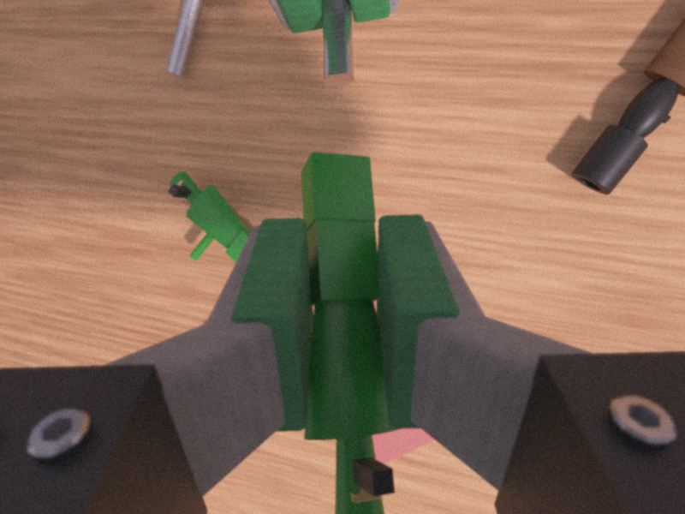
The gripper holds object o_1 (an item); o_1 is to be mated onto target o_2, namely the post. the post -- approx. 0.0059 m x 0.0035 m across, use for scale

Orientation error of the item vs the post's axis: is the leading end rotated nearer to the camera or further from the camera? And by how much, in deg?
0 degrees
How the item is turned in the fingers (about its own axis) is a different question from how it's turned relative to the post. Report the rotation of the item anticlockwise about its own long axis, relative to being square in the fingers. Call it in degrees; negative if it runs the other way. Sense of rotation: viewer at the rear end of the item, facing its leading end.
-18
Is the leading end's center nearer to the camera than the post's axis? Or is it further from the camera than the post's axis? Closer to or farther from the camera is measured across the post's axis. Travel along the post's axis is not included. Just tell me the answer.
further
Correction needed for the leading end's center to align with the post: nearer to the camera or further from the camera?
nearer
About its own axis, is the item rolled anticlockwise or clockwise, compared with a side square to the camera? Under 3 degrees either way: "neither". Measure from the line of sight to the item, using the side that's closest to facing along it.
clockwise
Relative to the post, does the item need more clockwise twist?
No.
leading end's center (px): x=334, y=164
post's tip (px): x=338, y=79
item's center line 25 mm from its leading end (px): x=344, y=296
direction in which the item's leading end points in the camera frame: [-0.07, -0.97, 0.23]
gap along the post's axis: 17 mm
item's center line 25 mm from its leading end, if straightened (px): x=337, y=296
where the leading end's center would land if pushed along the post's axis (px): x=332, y=86
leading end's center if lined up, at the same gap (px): x=341, y=159
